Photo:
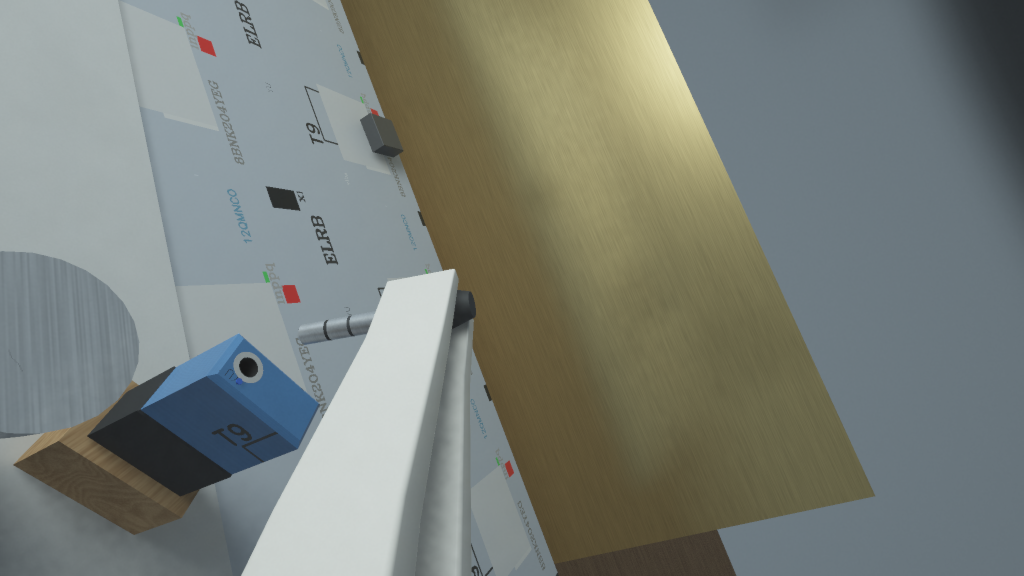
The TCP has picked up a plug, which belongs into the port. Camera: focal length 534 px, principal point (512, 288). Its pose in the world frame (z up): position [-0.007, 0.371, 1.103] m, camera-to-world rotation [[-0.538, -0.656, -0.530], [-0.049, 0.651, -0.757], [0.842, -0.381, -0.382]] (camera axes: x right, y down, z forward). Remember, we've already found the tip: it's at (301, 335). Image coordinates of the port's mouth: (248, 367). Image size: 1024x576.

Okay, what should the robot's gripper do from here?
Swing the plug's tail end 15.2° toward the top of the picture and 12.7° to the near side, pivoting on its tip. Shift the plug 1.6 mm toward the bottom of the picture and 3.2 mm to the near side. Then push it straight in.

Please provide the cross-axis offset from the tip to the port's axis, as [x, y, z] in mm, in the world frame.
[0.1, 3.5, 0.0]
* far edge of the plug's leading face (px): (304, 333)
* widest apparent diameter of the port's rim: 21 px
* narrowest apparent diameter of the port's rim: 18 px
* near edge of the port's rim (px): (240, 371)
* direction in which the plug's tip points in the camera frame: [-0.97, 0.18, 0.14]
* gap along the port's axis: 22.4 mm
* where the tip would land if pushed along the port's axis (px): (253, 359)
